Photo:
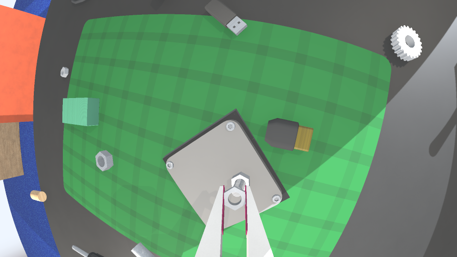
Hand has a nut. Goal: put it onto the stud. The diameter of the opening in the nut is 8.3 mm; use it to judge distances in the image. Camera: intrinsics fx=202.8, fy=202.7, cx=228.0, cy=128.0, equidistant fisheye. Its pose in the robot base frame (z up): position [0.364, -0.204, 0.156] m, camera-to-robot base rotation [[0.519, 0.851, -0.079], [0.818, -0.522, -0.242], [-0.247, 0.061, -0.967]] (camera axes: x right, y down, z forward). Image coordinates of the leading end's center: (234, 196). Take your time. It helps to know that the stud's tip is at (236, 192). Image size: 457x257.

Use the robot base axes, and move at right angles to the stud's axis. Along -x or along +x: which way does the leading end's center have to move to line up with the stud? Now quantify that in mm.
0.0 mm
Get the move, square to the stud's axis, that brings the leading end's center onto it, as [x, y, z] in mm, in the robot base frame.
[0.0, 0.1, 0.0]
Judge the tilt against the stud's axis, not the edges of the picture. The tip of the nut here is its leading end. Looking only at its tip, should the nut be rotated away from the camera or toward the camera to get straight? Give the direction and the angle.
Toward the camera, 18.9°
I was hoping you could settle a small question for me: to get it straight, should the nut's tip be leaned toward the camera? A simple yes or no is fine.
Yes
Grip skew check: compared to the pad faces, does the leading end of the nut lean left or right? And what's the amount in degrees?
0.0°
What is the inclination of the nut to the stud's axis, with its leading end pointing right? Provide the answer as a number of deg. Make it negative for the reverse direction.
-3.8
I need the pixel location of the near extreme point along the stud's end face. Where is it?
(238, 187)
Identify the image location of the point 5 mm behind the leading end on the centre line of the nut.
(234, 198)
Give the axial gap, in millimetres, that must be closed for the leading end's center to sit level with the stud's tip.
7.5 mm
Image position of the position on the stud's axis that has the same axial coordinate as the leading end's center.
(234, 196)
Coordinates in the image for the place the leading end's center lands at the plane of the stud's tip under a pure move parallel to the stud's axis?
(236, 192)
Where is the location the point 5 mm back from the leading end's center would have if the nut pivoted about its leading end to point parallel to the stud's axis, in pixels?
(233, 200)
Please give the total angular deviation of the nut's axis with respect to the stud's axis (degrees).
19.2
